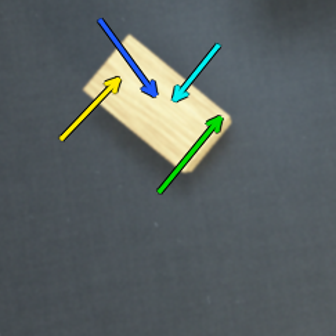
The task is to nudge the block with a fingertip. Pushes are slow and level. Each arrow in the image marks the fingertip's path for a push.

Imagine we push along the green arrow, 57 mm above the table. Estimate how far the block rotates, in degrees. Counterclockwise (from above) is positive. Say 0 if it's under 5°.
49
